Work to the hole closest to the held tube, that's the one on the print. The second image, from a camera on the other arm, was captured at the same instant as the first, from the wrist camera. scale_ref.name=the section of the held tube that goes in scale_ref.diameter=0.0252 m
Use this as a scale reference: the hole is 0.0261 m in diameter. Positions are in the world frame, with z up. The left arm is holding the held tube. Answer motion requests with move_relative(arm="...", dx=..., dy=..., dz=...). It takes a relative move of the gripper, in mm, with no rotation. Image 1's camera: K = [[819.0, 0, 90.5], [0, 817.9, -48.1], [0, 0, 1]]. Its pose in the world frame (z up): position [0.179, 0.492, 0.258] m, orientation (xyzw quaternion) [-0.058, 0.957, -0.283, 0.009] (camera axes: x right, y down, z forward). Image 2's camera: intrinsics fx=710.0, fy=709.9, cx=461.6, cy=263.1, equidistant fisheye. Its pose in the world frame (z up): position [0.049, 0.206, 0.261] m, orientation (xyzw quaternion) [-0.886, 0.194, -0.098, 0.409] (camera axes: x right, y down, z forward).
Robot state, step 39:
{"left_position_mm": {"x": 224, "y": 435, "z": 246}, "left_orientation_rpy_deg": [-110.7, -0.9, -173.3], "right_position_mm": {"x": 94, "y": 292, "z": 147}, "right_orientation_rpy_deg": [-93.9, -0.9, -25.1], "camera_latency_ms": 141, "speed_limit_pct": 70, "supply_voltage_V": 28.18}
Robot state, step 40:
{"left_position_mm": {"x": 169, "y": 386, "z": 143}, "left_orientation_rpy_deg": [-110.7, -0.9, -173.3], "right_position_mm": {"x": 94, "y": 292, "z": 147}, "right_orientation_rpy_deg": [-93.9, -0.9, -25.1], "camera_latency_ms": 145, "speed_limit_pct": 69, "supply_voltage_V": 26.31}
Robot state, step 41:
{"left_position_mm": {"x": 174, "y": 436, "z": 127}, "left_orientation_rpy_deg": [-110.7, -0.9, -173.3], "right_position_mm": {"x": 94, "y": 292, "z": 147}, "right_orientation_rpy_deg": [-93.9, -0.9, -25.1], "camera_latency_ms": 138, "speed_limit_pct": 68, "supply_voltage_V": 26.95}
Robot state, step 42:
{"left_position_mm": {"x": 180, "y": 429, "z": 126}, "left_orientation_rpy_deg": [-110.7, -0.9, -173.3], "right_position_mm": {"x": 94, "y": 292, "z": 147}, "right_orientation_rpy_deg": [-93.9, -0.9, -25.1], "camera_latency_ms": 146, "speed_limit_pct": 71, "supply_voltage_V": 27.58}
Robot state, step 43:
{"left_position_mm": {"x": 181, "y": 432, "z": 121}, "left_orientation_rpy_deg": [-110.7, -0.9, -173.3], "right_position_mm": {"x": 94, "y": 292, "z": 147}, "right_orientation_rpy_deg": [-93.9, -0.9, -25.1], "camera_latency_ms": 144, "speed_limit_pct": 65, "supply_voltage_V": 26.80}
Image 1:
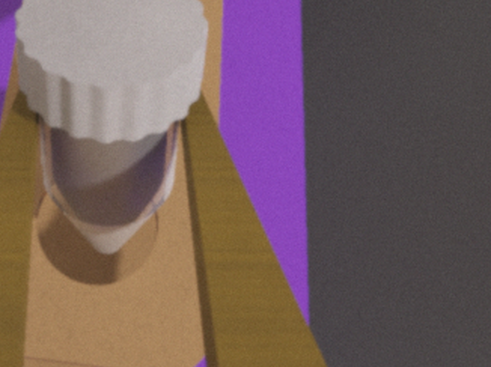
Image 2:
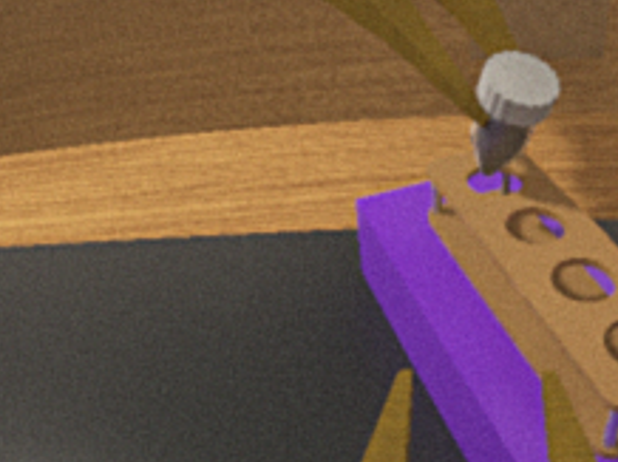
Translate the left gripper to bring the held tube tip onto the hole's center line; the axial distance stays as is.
move_relative(arm="left", dx=2, dy=-4, dz=0)
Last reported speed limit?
65%
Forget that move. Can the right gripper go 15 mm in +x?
move_relative(arm="right", dx=15, dy=0, dz=0)
